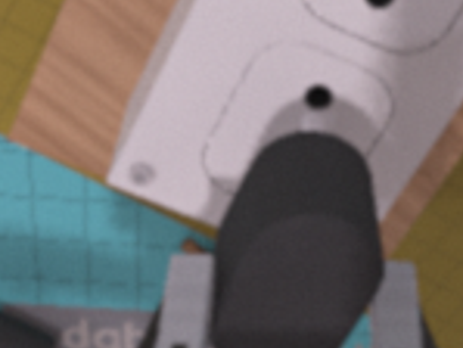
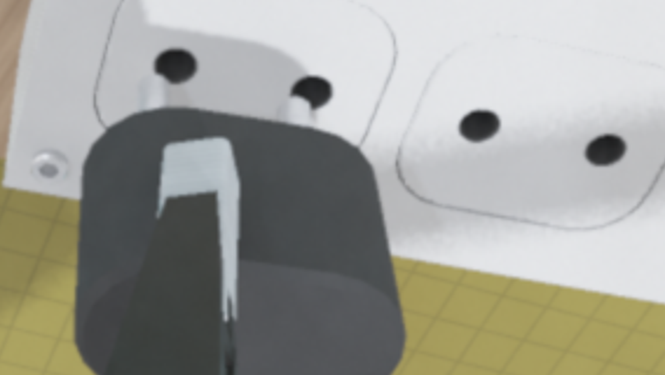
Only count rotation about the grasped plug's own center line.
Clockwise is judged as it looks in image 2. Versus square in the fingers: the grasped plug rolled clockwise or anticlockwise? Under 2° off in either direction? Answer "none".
Clockwise
